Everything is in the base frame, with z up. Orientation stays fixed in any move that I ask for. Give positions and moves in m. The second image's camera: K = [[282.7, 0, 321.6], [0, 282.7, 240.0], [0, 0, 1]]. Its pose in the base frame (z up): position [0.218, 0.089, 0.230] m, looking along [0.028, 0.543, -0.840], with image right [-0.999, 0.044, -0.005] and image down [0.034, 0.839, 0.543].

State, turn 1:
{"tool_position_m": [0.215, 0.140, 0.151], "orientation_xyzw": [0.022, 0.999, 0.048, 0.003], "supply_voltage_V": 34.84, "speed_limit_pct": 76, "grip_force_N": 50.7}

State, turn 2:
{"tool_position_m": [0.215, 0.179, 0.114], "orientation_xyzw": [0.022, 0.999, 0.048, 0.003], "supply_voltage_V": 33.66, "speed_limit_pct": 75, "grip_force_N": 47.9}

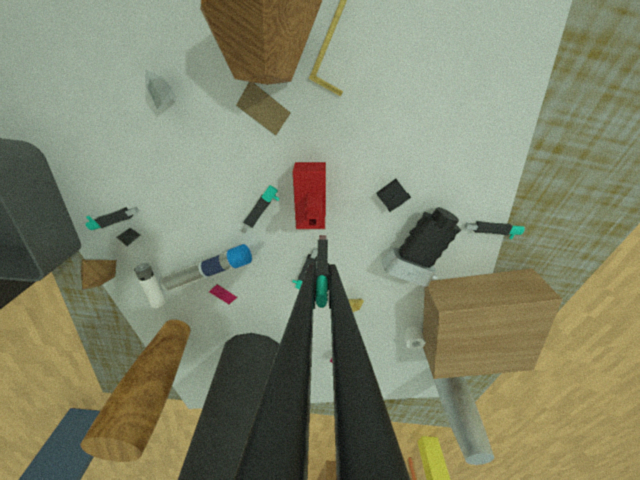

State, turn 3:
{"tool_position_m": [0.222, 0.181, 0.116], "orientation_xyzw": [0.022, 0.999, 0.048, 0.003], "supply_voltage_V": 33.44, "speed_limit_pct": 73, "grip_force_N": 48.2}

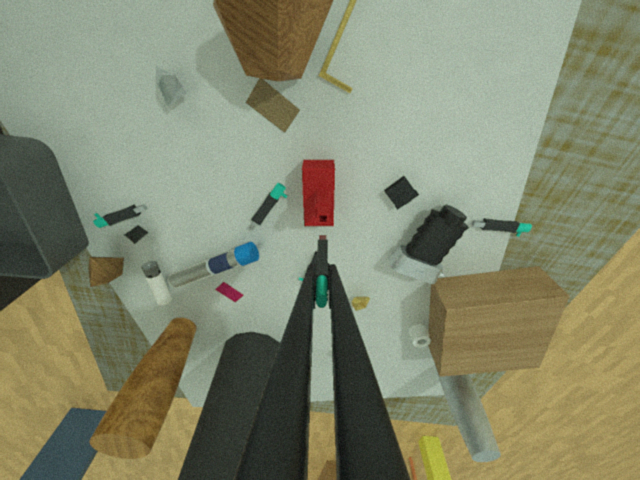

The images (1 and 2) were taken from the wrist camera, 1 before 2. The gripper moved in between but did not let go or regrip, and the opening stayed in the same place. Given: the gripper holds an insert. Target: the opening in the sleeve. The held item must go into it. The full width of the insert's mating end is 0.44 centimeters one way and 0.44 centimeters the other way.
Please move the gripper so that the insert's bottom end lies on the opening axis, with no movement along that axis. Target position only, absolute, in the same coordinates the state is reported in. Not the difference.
[0.222, 0.181, 0.116]

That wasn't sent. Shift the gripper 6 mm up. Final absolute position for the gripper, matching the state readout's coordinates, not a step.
[0.222, 0.181, 0.122]

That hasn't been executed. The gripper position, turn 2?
[0.215, 0.179, 0.114]
